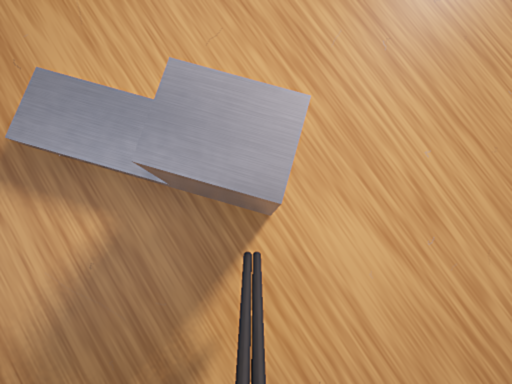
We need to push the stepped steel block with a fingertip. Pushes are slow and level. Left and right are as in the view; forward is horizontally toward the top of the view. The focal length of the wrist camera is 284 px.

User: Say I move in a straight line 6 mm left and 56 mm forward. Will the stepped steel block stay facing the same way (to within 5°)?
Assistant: No

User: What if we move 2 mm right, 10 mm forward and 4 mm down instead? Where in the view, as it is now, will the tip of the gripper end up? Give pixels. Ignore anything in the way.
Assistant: (256, 246)

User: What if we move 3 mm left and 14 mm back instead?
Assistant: (243, 309)

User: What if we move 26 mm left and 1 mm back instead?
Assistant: (184, 275)

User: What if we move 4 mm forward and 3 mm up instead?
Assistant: (252, 262)

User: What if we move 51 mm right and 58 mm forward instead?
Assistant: (373, 128)
